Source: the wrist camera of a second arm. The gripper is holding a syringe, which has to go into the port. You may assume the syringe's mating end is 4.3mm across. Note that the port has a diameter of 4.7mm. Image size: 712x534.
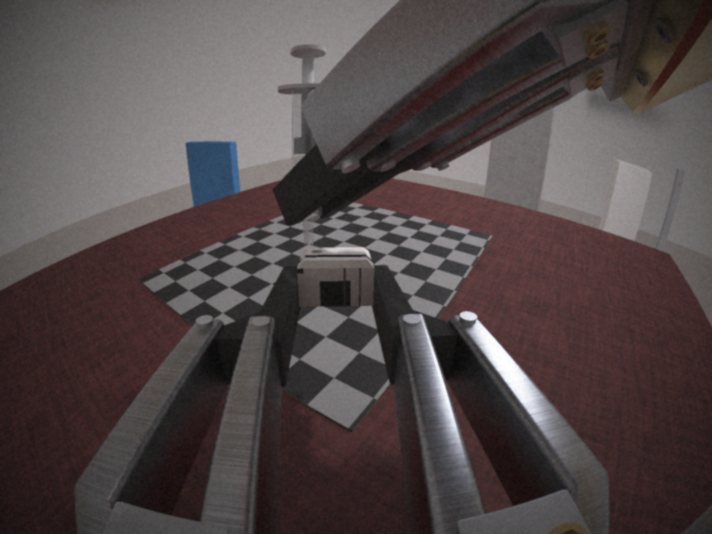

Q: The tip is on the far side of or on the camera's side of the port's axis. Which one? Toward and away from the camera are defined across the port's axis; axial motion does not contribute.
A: Far side
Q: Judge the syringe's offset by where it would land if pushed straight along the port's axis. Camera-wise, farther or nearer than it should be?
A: Farther
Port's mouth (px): (316, 251)
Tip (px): (308, 244)
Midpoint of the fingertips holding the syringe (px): (303, 203)
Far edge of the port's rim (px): (316, 249)
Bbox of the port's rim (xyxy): [310, 249, 322, 253]
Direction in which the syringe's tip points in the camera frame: [-0.01, 0.94, 0.33]
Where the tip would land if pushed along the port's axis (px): (308, 249)
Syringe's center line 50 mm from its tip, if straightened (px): (307, 113)
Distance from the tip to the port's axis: 4.4 mm
